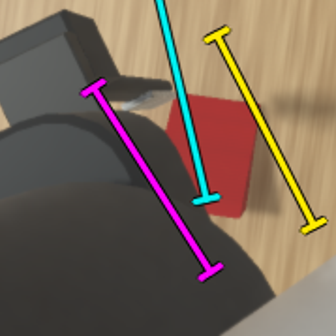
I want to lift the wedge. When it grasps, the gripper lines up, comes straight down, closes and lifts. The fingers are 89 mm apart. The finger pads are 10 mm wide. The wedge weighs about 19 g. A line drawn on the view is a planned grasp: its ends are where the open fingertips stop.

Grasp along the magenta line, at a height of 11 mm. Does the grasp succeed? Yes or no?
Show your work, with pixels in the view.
Open fingertips: [93, 87] and [210, 272]
Way in: clear.
The fingers overlap it by 11 mm from their tips.
They meet a corner or a slope.
That's too steep for friction to hold.
Answer: No
